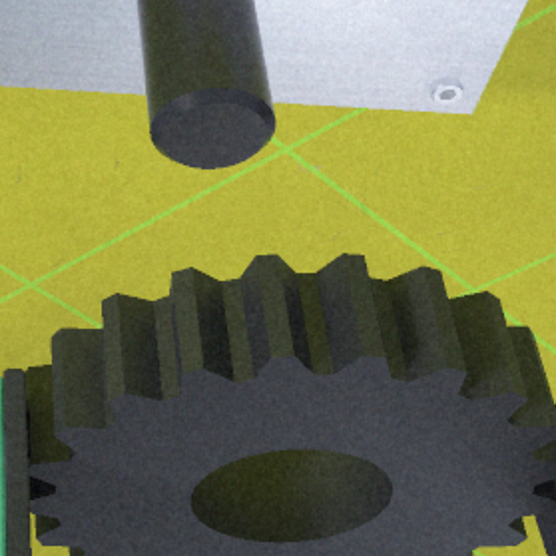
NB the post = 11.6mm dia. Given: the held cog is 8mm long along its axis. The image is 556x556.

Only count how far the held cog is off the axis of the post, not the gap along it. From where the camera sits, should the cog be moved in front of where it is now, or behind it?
behind
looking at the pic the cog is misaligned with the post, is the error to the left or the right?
to the right
